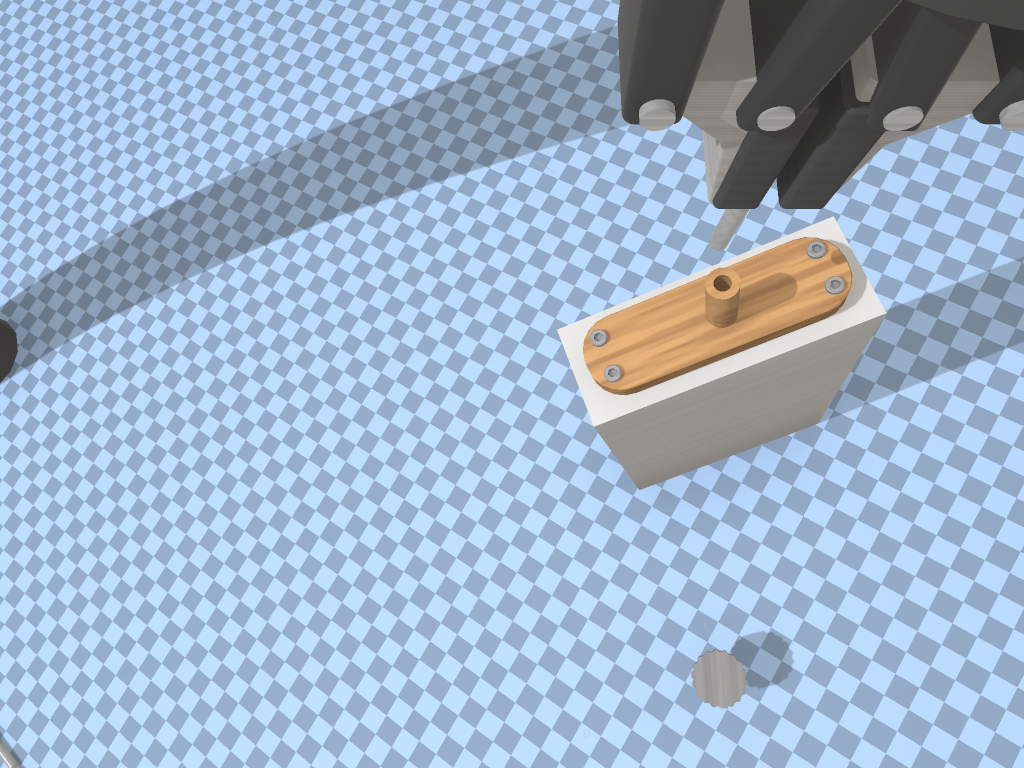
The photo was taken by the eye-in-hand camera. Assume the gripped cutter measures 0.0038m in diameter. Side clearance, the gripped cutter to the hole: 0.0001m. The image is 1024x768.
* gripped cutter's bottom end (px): (717, 243)
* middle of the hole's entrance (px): (722, 283)
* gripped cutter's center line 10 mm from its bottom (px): (731, 219)
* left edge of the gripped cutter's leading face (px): (708, 242)
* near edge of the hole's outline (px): (722, 291)
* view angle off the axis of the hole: 22°
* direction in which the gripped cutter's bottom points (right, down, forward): [0.00, 0.27, 0.96]
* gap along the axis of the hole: 19.3 mm
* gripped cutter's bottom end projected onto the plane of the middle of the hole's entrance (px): (717, 280)
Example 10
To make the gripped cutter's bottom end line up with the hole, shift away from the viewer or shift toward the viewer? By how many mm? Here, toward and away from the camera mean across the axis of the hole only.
toward, 0.8 mm
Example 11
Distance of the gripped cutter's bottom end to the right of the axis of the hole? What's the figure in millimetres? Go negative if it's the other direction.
-1.2
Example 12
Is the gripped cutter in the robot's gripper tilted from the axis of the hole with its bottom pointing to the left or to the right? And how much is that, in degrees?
left, 14°
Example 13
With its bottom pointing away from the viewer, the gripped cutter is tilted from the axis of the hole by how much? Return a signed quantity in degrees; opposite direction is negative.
-1
